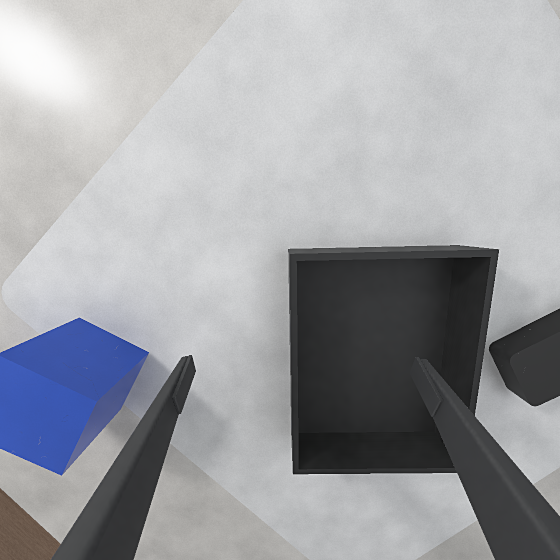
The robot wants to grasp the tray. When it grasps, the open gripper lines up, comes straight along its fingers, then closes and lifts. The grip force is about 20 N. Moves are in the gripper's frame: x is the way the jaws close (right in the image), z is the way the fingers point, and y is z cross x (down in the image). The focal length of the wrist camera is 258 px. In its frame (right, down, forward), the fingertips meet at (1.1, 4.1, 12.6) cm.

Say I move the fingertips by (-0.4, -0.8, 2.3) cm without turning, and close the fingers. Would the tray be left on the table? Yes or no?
Yes

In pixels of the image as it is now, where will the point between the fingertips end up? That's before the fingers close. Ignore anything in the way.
(293, 320)
